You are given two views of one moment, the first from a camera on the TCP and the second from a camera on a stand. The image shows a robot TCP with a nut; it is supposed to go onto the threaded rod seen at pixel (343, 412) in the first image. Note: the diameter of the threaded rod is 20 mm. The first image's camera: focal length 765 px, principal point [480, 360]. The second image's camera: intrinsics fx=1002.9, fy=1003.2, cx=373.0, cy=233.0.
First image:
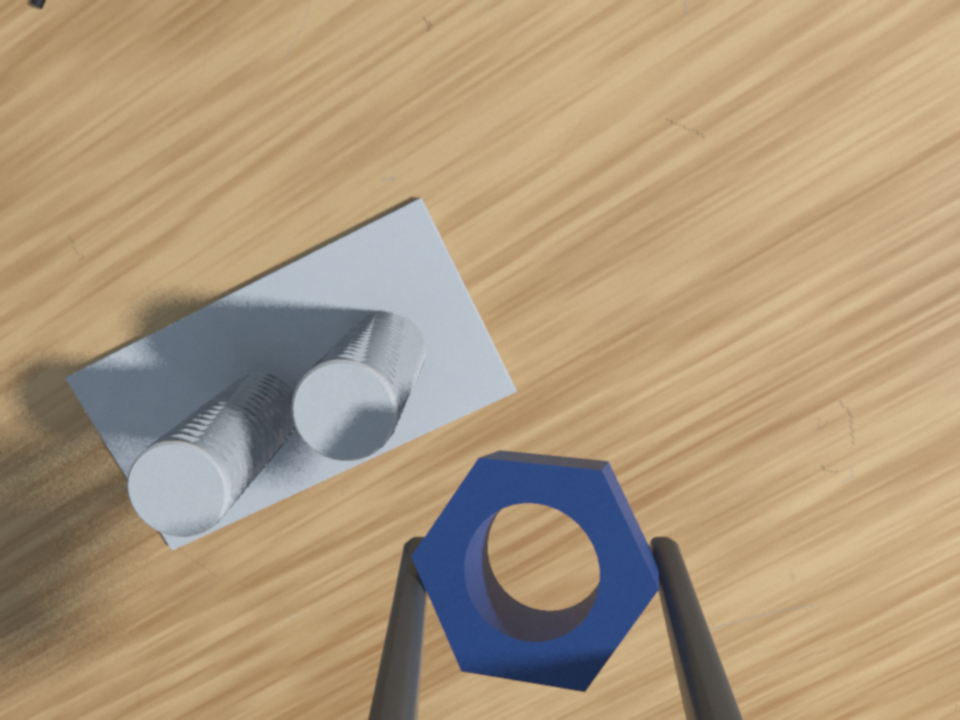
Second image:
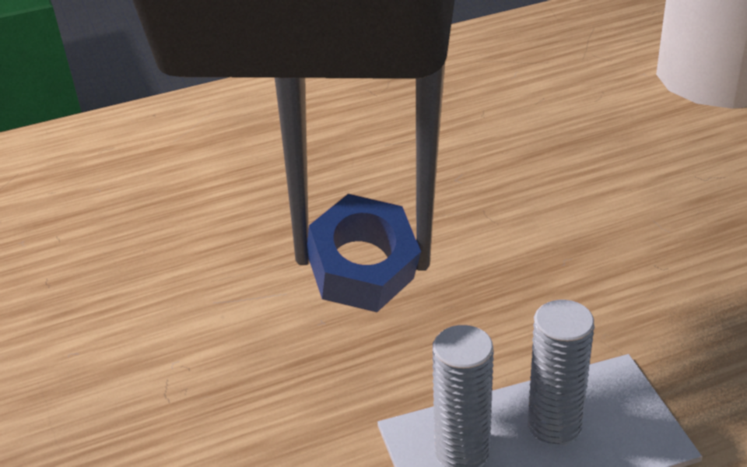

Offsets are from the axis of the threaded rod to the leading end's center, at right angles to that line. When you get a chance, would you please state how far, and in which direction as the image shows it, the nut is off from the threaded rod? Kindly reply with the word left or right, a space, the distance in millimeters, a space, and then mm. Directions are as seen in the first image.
right 39.7 mm

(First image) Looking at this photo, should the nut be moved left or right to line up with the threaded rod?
It should be moved left.

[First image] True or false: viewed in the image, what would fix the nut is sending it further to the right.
False

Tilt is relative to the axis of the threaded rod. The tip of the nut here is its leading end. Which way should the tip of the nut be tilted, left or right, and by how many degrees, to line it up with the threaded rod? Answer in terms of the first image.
Left, 14 degrees

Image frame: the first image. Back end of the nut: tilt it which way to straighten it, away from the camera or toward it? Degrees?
Away from the camera, 13°

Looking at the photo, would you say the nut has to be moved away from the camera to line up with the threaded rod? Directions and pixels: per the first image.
No

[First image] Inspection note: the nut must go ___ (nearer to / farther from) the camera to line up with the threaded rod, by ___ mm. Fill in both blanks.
Nearer to, 12.1 mm
